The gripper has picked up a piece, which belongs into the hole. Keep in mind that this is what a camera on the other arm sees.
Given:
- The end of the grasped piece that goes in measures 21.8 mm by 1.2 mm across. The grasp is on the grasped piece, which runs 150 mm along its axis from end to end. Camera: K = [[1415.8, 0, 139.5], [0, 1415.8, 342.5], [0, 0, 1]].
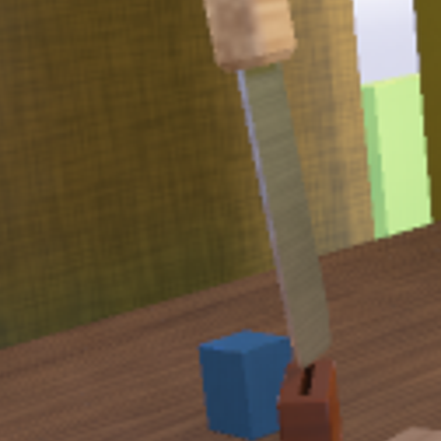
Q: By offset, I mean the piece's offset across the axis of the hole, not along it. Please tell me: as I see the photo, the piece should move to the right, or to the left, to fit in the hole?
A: To the left

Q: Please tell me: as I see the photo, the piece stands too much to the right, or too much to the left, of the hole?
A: Too much to the right

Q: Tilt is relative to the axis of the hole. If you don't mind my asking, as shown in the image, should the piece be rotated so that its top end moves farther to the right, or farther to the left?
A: Its top end should move 5° farther to the right.

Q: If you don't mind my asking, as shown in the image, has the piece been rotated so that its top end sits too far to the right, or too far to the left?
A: Its top end sits 5° too far to the left.
